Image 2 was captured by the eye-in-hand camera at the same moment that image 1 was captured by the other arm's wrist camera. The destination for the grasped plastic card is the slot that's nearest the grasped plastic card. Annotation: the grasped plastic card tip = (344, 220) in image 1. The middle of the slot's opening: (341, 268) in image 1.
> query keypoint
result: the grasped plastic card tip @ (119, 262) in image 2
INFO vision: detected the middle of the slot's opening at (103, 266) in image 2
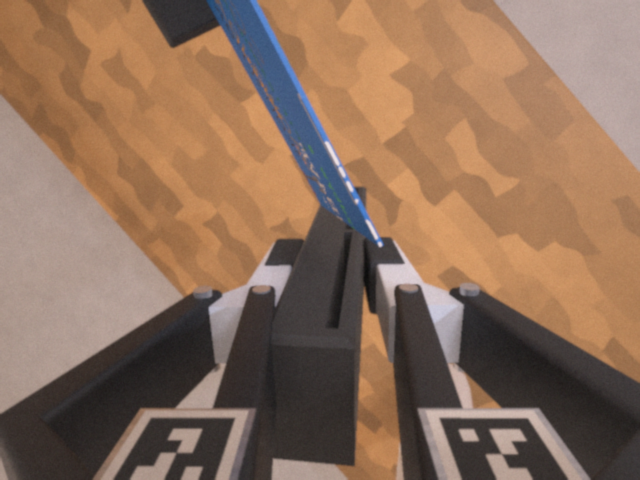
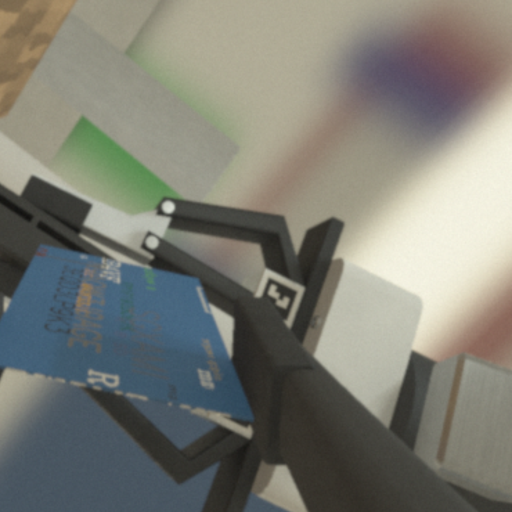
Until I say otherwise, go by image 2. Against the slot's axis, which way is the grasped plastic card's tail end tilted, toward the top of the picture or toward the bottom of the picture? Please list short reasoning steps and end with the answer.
Leading end at (119, 262)
50 mm back along its center line: (118, 319)
If it were straight, that would be at (163, 241)
The difference has a component of 77.7 px toward the bottom of the picture
At about 3.98 px/mm, that's 77.7 / 3.98 = 19.5 mm
Its tail end leans asin(19.5 / 50) = 23° that way, so its leading end points toward the top of the picture
Answer: Down
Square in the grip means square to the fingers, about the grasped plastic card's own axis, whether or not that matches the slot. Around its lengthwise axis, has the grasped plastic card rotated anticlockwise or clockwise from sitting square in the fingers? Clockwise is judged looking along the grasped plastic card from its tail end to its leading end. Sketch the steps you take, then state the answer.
Across its leading end, its midline runs from (44, 246) to (193, 278)
Square in the fingers, that would run from (43, 261) to (196, 264)
So it's rolled about 11° clockwise
Answer: Clockwise
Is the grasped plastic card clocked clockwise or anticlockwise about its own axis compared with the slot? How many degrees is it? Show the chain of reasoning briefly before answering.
Across its leading end, its midline runs from (44, 246) to (193, 278)
Matched to the slot, that would run from (55, 220) to (182, 304)
So it's rolled about 22° anticlockwise
Answer: Anticlockwise, 22°
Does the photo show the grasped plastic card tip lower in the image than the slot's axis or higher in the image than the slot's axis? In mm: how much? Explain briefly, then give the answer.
Leading end at (119, 262), slot at (103, 266)
Gap along the axis ≈ 15.2 mm
Pushed straight in, it lands at (109, 267)
Its miss has a component of 0.7 px toward the bottom of the picture
Scale that way ≈ 2.79 px/mm
Offset = 0.7 / 2.79 = 0.3 mm
Answer: Lower, 0.3 mm
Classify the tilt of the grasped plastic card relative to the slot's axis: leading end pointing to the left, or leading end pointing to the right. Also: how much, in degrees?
Right, 12°
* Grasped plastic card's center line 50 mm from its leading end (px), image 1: (240, 29)
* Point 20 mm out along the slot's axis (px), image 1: (340, 200)
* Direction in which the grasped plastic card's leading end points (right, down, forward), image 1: [0.48, 0.82, 0.31]
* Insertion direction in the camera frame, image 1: [0.04, 0.92, 0.38]
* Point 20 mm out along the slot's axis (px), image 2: (115, 260)
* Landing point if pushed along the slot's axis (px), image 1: (345, 272)
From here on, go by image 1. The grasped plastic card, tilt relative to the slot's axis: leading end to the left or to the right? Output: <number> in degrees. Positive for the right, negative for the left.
+26
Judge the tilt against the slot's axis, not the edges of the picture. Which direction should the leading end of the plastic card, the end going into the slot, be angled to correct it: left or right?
left
